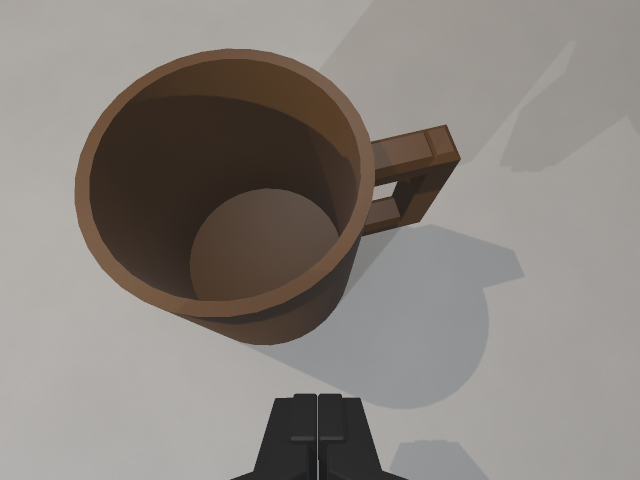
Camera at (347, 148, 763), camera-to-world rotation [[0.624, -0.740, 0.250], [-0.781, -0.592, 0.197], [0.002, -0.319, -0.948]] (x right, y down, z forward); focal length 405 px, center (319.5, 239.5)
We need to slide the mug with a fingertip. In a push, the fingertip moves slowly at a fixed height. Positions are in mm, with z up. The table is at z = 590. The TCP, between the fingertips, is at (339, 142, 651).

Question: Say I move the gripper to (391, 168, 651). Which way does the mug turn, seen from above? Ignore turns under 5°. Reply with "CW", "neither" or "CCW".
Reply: CCW

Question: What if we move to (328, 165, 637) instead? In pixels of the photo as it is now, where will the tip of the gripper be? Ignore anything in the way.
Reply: (233, 390)

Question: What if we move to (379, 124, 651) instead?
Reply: (463, 340)
